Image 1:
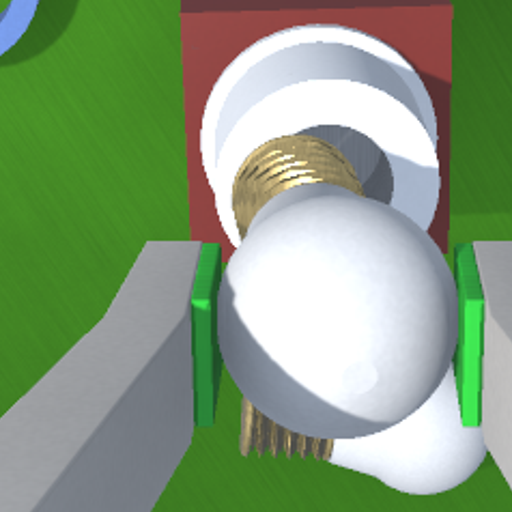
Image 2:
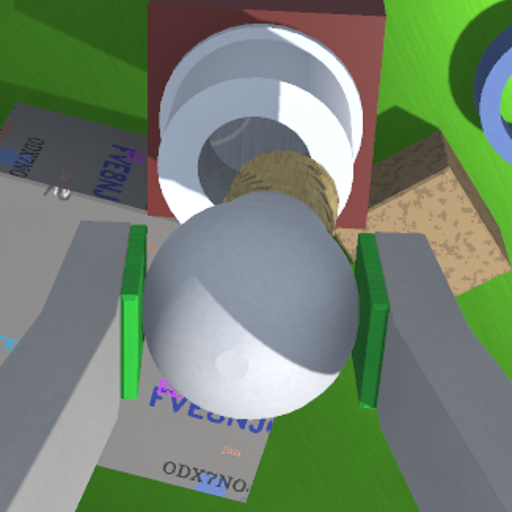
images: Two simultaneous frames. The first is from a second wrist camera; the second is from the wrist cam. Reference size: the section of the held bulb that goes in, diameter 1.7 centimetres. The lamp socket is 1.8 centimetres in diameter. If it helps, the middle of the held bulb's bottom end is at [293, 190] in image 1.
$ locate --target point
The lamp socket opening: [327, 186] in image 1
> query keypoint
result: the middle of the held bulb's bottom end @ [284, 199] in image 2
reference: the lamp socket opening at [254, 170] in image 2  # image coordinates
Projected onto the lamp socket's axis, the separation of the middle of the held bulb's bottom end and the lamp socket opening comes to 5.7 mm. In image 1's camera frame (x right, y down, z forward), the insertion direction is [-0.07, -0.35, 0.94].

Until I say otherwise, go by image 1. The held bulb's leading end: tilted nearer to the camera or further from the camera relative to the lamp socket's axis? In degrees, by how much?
3° nearer
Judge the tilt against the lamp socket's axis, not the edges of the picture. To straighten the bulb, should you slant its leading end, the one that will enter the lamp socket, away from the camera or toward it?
away
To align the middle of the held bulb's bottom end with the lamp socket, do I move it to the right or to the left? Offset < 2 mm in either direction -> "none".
Right
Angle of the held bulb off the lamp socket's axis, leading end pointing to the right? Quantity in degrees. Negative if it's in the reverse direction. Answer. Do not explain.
-5
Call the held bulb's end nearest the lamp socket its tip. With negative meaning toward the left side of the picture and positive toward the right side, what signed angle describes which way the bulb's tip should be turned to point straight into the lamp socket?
+5°
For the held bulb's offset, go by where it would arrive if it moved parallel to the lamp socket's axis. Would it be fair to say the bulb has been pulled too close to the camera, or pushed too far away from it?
pulled
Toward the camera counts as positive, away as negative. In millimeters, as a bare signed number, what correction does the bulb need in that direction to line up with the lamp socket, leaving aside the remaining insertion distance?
-2
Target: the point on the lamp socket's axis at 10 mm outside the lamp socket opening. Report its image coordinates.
[332, 215]
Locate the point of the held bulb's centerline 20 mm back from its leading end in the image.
[317, 257]
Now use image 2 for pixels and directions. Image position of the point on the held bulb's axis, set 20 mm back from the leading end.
[266, 257]
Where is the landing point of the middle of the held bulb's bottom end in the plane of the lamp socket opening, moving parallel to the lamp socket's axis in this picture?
[285, 183]
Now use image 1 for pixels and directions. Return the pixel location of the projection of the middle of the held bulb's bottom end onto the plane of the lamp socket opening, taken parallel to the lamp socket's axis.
[291, 174]
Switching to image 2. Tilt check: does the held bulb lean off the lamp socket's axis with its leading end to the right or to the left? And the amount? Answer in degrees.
6° right
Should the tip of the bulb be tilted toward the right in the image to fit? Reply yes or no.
no
